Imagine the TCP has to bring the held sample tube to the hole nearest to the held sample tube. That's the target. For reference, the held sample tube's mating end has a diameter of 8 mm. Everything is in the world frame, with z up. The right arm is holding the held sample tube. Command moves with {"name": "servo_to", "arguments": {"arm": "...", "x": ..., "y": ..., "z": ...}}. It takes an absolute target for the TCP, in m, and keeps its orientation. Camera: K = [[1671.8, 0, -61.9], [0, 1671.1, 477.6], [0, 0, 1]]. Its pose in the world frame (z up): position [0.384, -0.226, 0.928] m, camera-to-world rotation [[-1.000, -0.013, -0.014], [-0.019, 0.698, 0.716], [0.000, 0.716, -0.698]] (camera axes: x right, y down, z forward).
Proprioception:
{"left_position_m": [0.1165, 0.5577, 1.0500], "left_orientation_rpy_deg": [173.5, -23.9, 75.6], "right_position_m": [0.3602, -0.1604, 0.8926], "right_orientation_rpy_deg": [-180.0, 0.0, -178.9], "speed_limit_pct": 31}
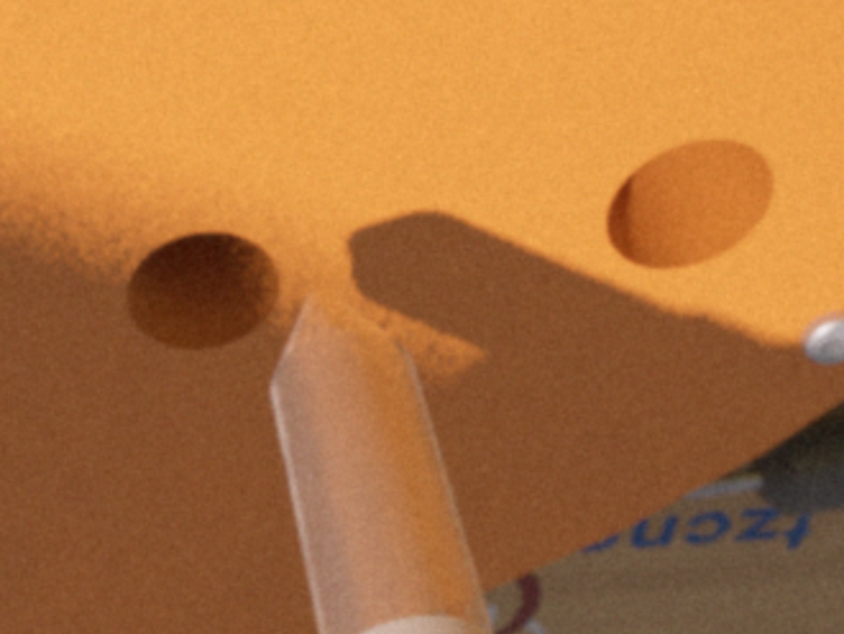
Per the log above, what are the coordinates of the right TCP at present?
[0.3602, -0.1604, 0.8926]
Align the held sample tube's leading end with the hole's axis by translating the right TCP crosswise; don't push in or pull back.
{"name": "servo_to", "arguments": {"arm": "right", "x": 0.3655, "y": -0.1538, "z": 0.8926}}
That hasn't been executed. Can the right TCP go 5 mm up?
{"name": "servo_to", "arguments": {"arm": "right", "x": 0.3602, "y": -0.1604, "z": 0.8976}}
